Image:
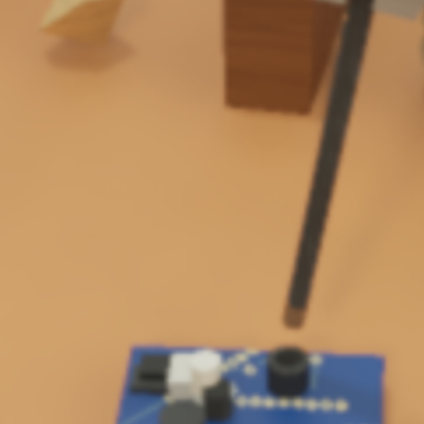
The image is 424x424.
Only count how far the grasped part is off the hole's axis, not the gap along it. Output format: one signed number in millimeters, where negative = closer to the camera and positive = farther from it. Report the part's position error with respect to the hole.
3.0
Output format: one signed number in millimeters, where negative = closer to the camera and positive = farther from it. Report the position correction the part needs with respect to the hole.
-3.0
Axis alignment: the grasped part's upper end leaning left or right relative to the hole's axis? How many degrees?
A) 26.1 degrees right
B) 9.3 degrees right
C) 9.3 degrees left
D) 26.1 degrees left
B
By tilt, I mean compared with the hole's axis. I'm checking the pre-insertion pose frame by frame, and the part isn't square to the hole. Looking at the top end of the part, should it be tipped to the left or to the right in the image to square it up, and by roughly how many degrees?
To the left, about 9.3°
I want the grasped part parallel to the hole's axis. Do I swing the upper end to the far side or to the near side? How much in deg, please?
2.8 degrees to the near side
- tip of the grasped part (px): (292, 323)
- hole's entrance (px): (288, 357)
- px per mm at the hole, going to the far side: 4.2
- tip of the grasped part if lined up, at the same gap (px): (288, 335)
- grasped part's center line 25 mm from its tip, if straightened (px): (295, 185)
